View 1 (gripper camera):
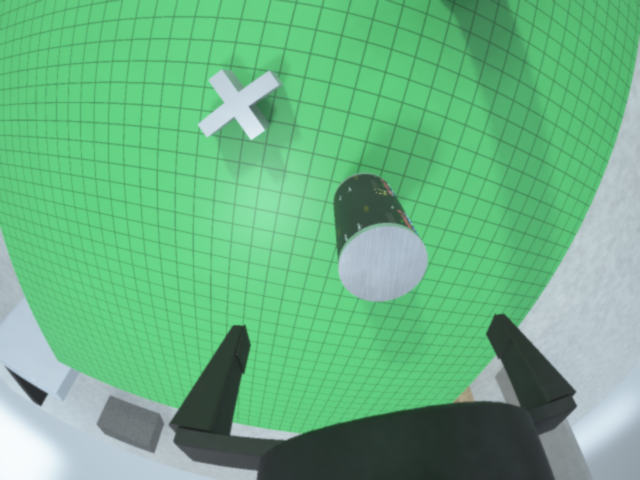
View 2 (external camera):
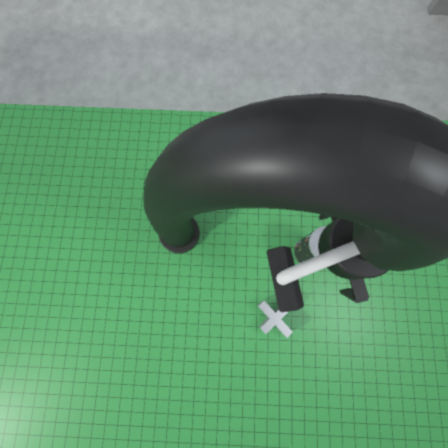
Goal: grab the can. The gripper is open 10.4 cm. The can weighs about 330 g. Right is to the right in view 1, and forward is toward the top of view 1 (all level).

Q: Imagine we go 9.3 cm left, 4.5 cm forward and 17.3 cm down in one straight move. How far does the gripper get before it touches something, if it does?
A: All the way
